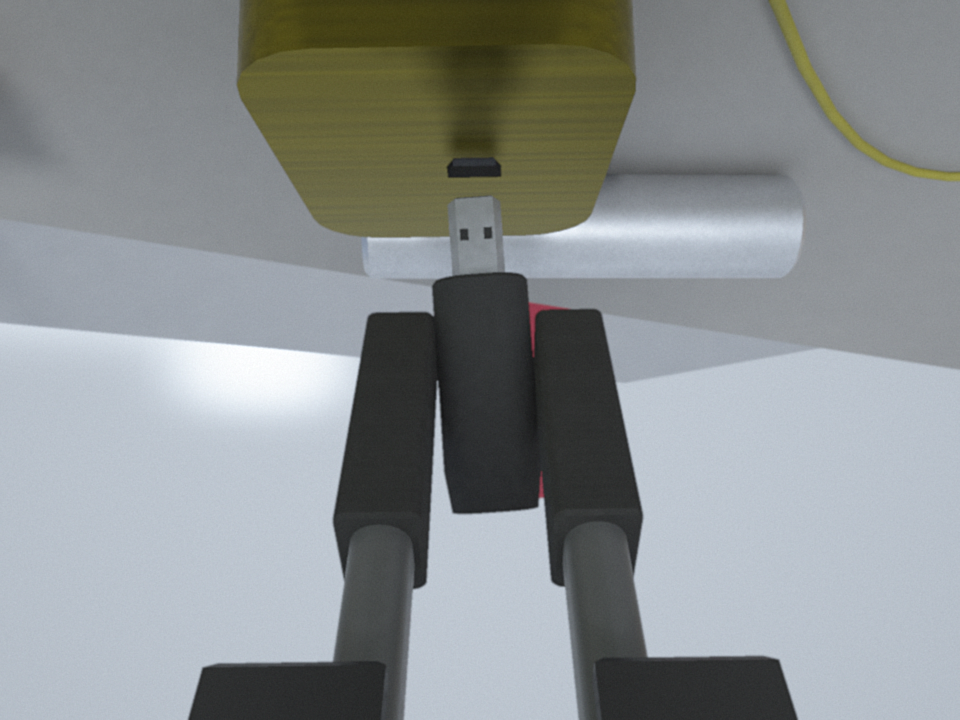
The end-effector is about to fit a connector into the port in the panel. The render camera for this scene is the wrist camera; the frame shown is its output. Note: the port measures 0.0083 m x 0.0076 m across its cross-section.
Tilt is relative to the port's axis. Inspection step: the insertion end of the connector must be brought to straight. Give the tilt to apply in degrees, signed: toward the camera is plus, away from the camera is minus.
-5°
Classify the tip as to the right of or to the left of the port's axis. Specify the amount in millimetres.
0.1 mm left
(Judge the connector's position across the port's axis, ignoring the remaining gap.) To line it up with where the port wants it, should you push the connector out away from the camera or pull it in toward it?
Pull in
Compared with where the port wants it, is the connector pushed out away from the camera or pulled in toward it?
Pushed out
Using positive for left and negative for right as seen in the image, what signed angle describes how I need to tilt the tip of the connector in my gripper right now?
-3°
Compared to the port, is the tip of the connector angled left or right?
Left.
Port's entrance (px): [474, 167]
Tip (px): [473, 203]
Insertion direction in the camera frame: [-0.01, -0.99, 0.17]
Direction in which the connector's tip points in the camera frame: [-0.07, -0.99, 0.09]
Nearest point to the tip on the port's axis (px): [474, 196]
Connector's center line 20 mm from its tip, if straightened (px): [475, 331]
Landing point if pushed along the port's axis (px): [473, 174]
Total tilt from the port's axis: 6 degrees
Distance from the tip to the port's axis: 2.5 mm
